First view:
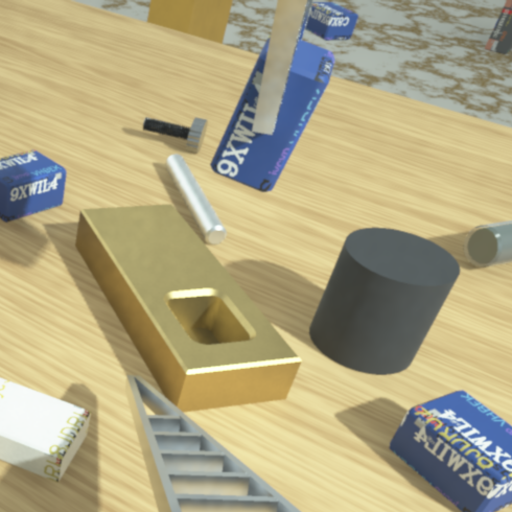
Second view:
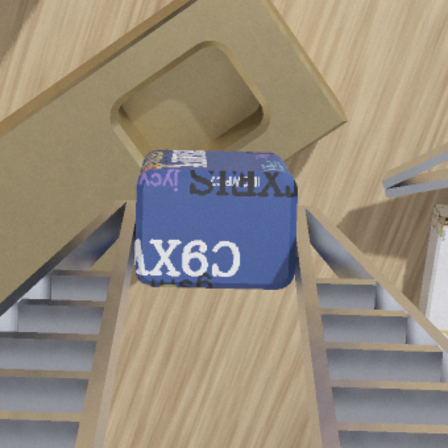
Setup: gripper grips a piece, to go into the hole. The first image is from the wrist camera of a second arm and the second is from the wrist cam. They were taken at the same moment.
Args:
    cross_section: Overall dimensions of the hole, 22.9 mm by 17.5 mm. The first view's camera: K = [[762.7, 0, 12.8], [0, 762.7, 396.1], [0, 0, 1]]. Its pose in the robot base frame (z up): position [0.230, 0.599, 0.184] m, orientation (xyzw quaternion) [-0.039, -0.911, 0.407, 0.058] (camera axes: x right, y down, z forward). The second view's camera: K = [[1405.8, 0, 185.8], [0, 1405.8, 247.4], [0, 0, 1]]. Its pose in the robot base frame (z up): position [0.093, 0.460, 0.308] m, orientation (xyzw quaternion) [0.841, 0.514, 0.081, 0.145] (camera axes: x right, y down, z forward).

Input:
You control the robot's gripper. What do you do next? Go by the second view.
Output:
Tilt the piece's back end 9 deg down in the image, pivoting on its leading end. Twist it 36 deg counterclockwise, as seen from its back end. Move the piece 3.8 mm left and 1.8 mm up in the image. Then push it straight in.
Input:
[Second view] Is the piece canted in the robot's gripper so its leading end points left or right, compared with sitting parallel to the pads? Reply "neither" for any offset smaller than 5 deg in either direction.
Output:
neither
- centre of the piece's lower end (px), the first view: (244, 166)
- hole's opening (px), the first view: (208, 315)
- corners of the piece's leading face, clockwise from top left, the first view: (225, 141), (276, 162), (266, 193), (211, 171)
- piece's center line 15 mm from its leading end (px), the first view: (273, 107)
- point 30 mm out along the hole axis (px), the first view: (237, 220)
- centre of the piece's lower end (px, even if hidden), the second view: (212, 202)
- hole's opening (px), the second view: (190, 116)
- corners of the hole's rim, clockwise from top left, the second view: (109, 113), (215, 40), (270, 120), (166, 190)
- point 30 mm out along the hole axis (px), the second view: (188, 162)
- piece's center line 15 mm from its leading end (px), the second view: (214, 217)
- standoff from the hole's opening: 45.7 mm
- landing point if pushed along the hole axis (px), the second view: (211, 126)
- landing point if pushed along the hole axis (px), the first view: (200, 320)
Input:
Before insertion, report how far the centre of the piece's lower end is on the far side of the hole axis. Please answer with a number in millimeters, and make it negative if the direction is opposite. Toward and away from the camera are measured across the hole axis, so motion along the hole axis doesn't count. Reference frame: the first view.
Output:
-3.7
